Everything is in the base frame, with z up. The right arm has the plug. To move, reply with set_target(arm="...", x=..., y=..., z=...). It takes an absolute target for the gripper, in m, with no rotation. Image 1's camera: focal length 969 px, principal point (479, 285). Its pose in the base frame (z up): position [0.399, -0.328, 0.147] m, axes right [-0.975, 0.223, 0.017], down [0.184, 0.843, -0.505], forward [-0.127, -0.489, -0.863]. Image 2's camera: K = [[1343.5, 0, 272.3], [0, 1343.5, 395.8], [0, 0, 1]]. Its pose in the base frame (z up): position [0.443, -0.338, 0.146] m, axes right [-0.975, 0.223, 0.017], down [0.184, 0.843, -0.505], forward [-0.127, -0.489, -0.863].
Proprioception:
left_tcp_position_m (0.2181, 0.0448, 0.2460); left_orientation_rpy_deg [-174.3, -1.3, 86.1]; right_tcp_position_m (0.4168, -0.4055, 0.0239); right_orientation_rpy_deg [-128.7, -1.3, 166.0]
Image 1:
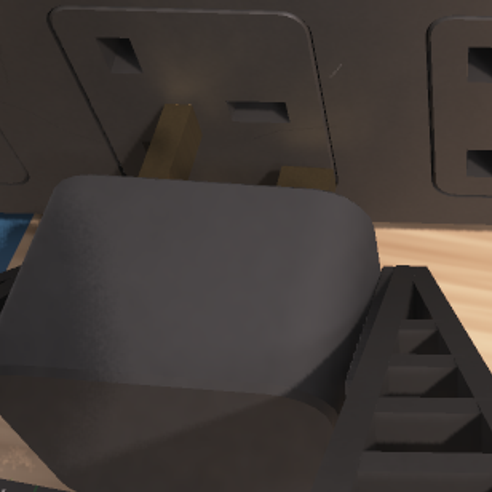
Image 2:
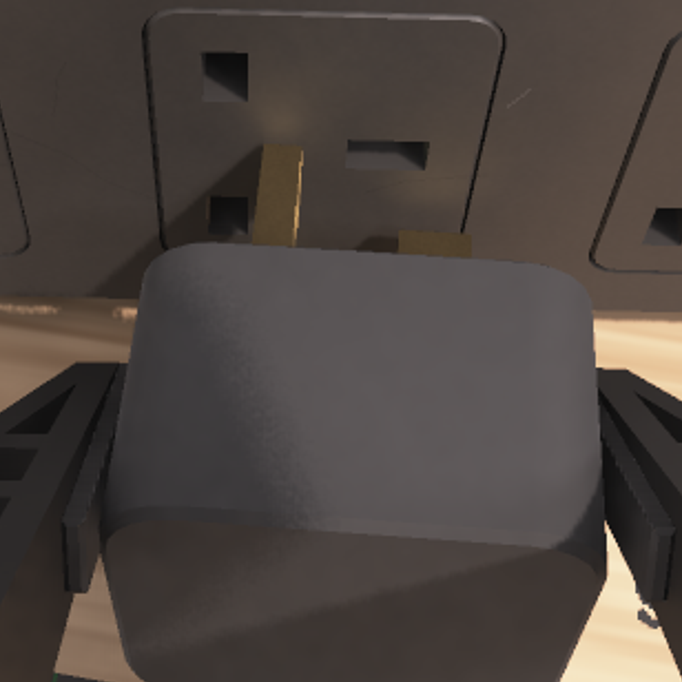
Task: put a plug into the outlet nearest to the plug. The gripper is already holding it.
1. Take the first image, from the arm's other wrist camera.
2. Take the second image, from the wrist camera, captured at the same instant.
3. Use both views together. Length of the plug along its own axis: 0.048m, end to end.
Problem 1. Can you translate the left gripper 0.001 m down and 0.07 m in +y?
set_target(arm="left", x=0.2181, y=0.1148, z=0.2450)
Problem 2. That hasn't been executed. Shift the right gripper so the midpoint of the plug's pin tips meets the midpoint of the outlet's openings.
set_target(arm="right", x=0.4224, y=-0.4087, z=0.0357)
